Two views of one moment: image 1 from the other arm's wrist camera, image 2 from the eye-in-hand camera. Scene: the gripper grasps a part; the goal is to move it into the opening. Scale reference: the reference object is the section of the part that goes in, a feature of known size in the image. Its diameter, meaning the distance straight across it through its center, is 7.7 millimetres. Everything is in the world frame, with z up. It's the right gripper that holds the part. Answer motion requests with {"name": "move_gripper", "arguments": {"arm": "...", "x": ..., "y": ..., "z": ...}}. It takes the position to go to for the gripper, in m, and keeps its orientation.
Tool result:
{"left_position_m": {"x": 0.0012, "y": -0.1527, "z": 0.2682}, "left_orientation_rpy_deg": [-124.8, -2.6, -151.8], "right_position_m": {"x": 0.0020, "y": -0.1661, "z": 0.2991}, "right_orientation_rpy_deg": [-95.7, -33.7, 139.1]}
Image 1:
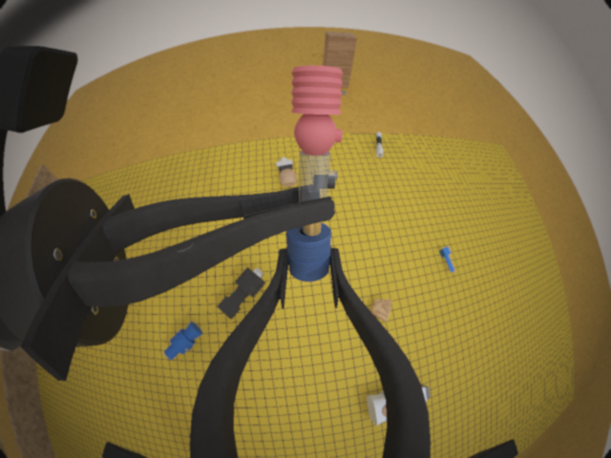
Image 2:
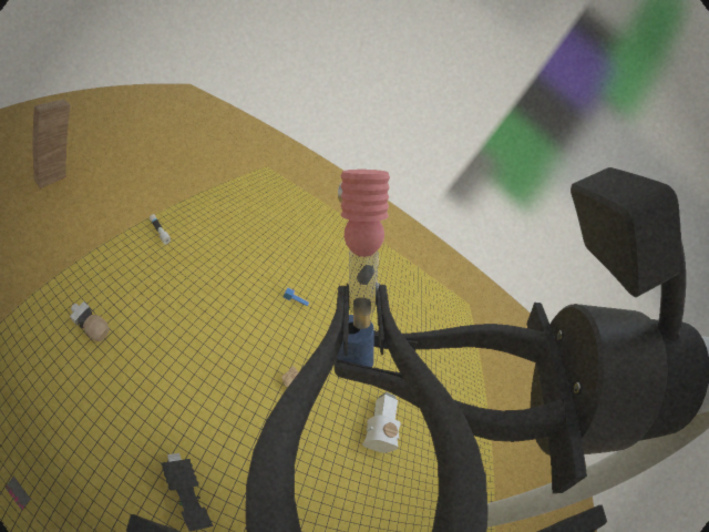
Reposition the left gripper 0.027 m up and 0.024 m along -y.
{"name": "move_gripper", "arguments": {"arm": "left", "x": 0.0012, "y": -0.1767, "z": 0.2952}}
